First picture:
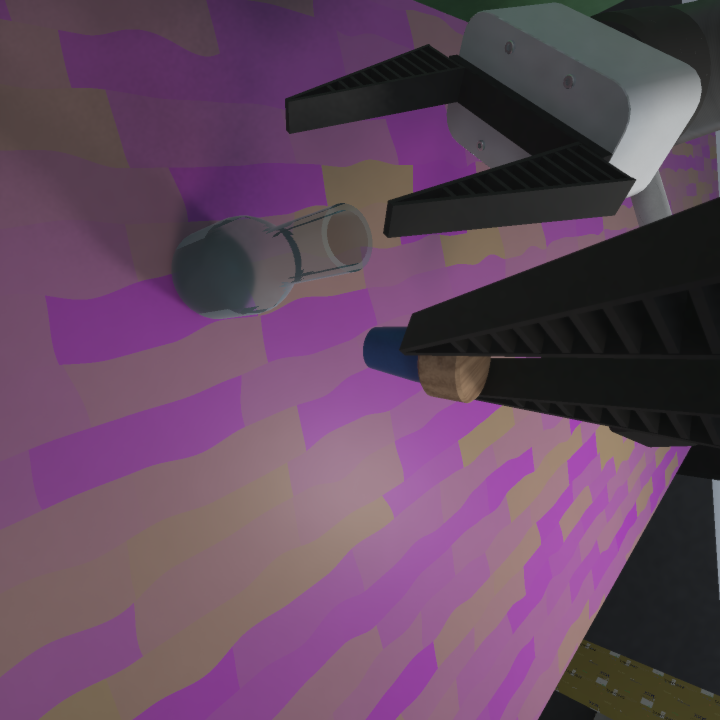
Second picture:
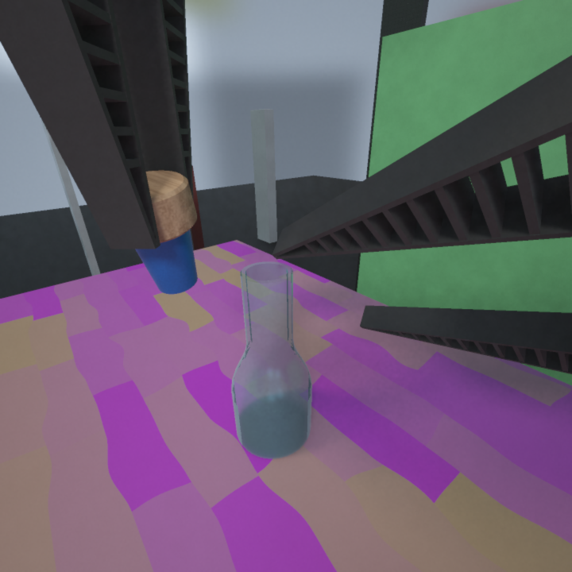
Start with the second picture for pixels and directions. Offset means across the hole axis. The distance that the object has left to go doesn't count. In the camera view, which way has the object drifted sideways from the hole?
To the left

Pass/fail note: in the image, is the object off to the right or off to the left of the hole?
Off to the left

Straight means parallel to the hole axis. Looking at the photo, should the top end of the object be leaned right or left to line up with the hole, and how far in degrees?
Right, 5°

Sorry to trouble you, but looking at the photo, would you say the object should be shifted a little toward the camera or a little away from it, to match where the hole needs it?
away

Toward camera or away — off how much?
14.2 mm toward the camera.

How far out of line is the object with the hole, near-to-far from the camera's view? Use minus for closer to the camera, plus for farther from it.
-14.2 mm

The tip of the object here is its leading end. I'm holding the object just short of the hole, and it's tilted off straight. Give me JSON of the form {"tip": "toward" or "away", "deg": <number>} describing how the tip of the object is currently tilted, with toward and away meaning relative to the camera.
{"tip": "away", "deg": 12}

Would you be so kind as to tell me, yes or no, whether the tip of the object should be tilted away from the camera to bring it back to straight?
No
